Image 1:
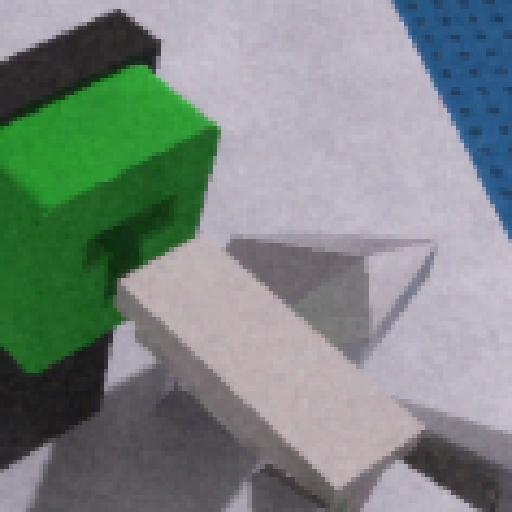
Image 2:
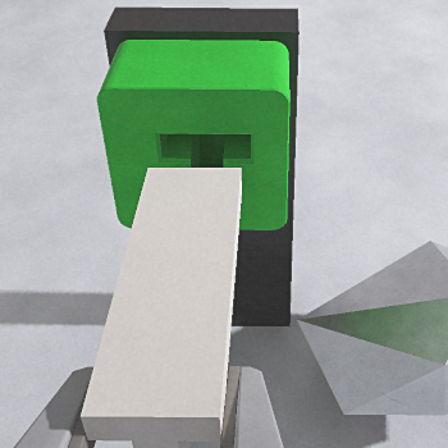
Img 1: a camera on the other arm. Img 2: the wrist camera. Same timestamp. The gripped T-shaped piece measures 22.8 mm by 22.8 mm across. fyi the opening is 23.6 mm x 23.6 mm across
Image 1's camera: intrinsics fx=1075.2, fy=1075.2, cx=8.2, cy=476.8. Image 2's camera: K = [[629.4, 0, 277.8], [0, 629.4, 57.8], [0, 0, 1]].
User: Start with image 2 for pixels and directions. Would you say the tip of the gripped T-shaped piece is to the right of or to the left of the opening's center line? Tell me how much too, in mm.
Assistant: left, 1.2 mm

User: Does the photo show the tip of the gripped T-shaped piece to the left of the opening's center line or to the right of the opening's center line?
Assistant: left

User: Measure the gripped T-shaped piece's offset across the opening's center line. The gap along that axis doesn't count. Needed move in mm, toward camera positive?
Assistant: 0.9 mm

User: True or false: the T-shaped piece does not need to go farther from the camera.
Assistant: True
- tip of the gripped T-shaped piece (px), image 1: [154, 294]
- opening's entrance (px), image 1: [126, 259]
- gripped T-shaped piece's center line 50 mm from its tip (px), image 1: [324, 454]
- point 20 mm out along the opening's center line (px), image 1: [188, 316]
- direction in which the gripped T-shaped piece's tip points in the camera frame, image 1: [-0.59, -0.68, 0.43]
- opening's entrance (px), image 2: [207, 170]
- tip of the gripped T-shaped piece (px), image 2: [197, 201]
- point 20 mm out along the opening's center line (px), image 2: [198, 227]
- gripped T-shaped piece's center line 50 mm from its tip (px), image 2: [166, 394]
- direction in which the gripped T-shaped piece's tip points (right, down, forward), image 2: [0.01, -0.53, 0.85]
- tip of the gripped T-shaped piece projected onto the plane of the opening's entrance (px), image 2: [202, 172]
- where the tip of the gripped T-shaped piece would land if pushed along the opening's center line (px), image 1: [121, 264]

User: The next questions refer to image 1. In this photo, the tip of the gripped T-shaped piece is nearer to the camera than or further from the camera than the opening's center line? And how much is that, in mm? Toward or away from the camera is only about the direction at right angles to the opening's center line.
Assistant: nearer, 0.3 mm
